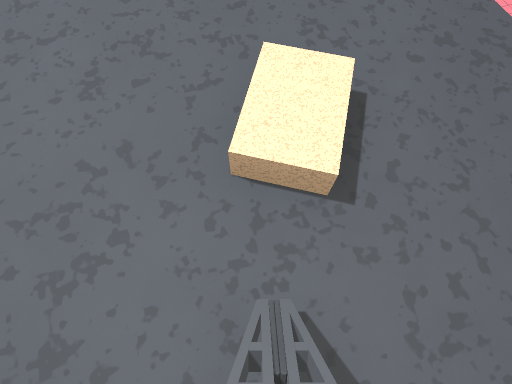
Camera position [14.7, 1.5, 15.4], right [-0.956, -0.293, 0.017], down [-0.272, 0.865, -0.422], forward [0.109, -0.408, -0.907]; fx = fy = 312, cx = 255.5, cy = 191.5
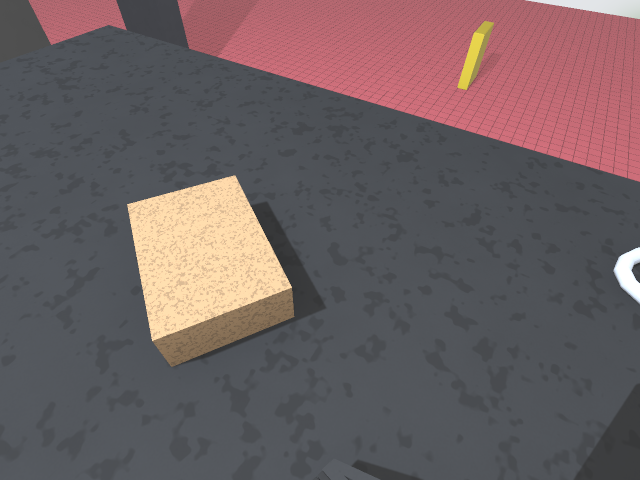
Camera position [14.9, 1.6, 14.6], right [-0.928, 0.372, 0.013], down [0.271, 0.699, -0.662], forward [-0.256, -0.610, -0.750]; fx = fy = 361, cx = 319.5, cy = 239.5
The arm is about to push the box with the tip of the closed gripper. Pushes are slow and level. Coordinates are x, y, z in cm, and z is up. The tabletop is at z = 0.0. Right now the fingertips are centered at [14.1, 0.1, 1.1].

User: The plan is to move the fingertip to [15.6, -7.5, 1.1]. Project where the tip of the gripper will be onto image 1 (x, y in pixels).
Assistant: [284, 154]

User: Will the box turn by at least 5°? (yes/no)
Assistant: no

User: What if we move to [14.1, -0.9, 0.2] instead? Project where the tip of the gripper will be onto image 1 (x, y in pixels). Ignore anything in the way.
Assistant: [277, 288]
